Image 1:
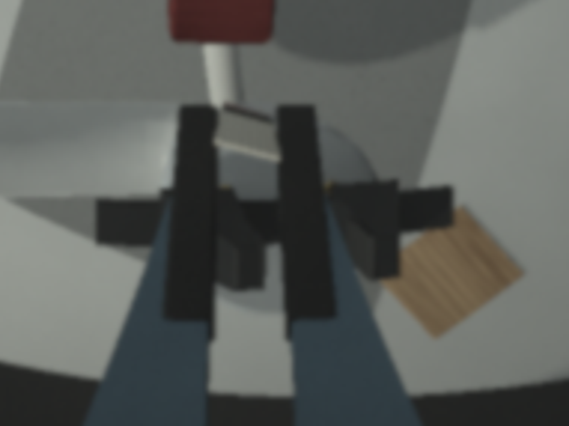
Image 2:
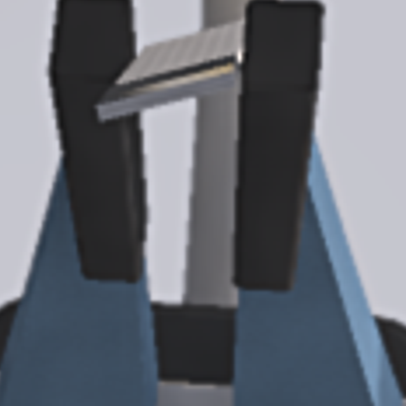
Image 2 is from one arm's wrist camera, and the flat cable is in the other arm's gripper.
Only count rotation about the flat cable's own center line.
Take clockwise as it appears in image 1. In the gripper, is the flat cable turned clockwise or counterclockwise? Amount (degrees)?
Clockwise, 16.6°

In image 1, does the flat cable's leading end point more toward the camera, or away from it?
Away
